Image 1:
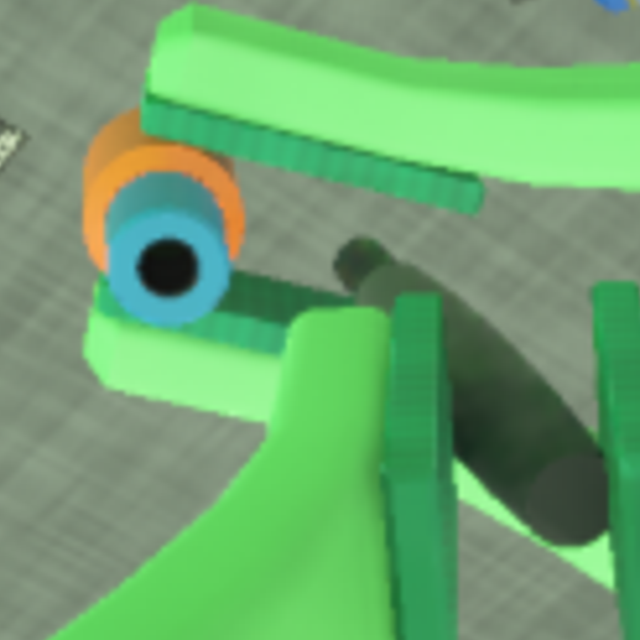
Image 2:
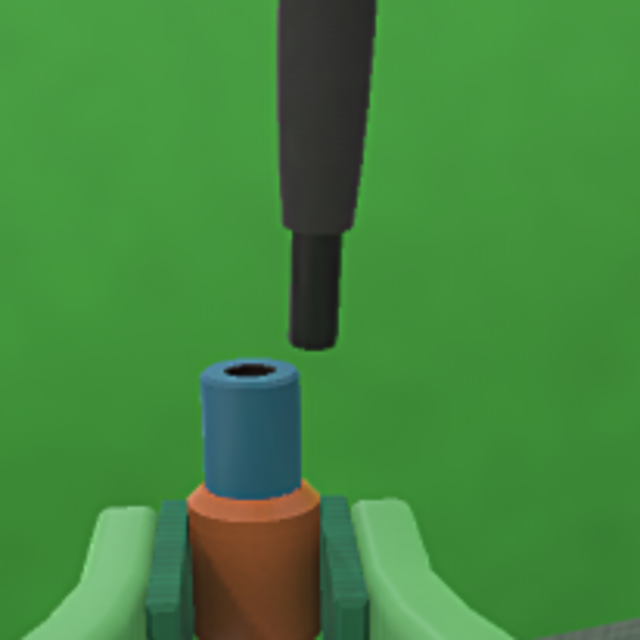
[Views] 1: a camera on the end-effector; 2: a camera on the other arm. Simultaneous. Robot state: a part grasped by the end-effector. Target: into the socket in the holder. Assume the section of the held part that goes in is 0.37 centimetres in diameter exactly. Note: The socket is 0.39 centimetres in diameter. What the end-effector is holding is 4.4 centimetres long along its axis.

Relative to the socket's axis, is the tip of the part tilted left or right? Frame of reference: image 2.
left
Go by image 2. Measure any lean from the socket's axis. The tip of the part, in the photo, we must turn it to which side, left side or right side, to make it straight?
right
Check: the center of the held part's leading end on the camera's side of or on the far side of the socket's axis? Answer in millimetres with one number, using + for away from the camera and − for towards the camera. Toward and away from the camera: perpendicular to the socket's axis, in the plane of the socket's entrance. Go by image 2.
-11.3
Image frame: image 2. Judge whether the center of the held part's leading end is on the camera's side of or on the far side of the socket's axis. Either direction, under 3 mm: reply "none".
camera's side
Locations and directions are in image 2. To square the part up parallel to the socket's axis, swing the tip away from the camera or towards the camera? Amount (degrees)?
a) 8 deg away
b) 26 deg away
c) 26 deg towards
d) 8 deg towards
d
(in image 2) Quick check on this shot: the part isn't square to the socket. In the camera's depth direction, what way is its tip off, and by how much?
Away from the camera, 8°
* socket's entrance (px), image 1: (168, 268)
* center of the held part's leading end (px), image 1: (360, 263)
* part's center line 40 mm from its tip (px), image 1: (552, 477)
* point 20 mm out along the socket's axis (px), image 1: (178, 366)
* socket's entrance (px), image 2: (250, 370)
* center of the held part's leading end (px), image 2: (312, 342)
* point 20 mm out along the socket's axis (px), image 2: (242, 115)
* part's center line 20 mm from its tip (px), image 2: (325, 58)
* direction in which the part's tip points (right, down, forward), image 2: [-0.02, 0.85, 0.52]
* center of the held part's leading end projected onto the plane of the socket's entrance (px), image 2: (313, 408)
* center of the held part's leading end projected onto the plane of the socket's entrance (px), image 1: (352, 241)
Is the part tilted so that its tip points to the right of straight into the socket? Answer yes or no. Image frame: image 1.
no
